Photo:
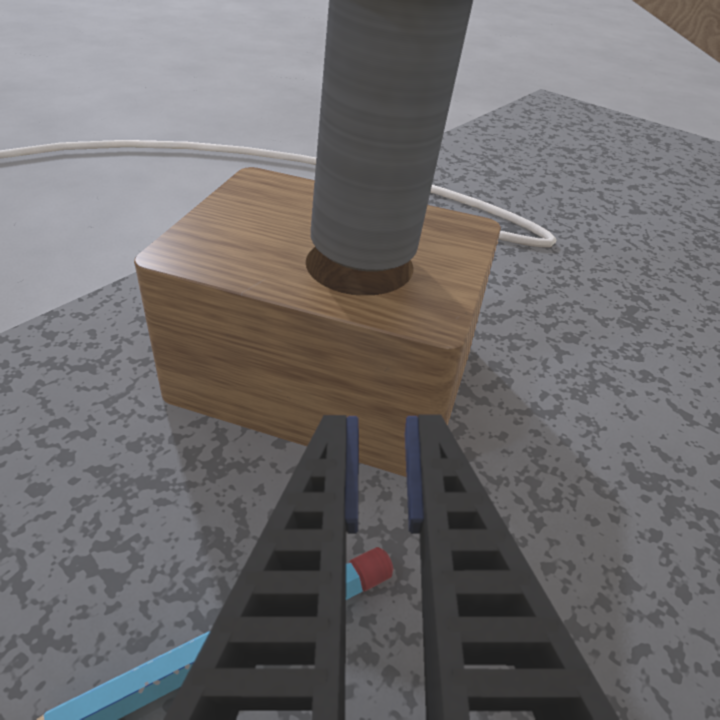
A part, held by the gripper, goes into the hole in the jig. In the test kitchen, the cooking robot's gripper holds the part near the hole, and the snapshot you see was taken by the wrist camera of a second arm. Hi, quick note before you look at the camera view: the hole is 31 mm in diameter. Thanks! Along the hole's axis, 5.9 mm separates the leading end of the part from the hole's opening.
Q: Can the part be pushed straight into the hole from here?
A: No. Tilt the part's top 3.1 degrees left, pivoting on its tip. Move the part 1 mm left and 1 mm to the near side. Then push it straight in.
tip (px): (363, 244)
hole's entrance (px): (359, 264)
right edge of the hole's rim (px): (413, 268)
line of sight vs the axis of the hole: 57.6 degrees
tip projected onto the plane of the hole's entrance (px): (362, 261)
